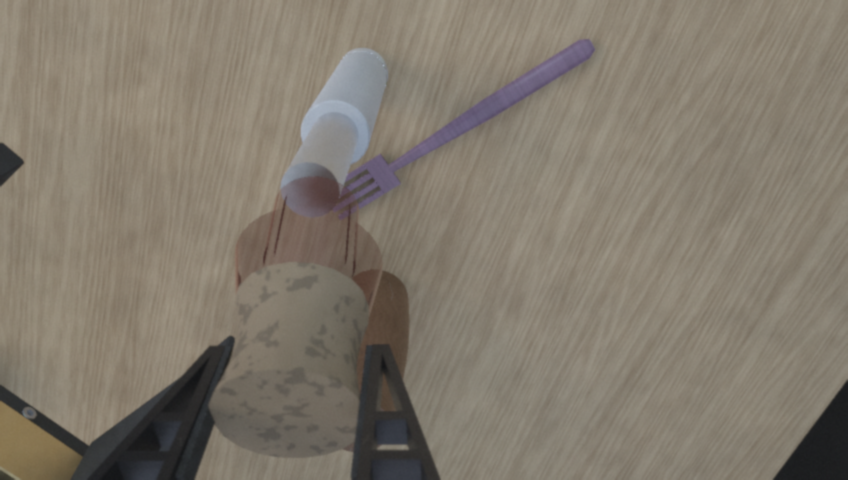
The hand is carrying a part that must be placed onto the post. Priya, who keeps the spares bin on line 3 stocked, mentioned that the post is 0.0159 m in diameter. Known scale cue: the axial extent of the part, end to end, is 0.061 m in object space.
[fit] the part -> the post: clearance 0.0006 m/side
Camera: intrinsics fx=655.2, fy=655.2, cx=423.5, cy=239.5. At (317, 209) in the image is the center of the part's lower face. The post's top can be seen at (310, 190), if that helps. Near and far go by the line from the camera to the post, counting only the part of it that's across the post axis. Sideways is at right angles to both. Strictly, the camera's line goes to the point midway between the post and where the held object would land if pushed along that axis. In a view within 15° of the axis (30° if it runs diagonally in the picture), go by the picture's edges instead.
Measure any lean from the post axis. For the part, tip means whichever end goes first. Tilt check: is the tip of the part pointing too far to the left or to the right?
left
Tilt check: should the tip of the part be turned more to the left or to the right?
right
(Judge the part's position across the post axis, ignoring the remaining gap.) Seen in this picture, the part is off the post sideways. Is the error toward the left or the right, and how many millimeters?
Toward the right, 3.6 mm
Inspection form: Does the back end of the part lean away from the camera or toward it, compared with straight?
The back end leans 14° away from the camera.
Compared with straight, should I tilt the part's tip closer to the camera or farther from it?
Farther from the camera.
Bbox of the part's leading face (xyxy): [274, 175, 359, 239]
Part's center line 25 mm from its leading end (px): (307, 279)
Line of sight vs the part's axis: 41°
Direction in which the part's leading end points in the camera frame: [-0.03, -0.68, 0.73]
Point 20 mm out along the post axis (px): (296, 220)
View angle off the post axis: 24°
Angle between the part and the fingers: 10°
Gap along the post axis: 9.4 mm
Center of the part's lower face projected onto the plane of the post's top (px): (322, 195)
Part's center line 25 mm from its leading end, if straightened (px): (299, 253)
